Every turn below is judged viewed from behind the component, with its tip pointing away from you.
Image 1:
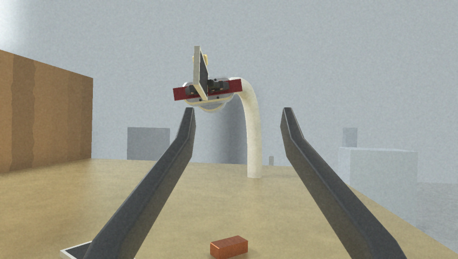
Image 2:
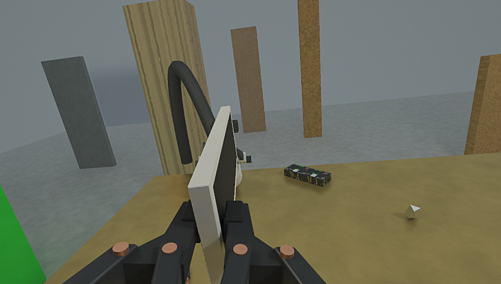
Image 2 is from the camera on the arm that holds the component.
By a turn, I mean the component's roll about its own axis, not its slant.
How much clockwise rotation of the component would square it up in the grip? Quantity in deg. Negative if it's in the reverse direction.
+10
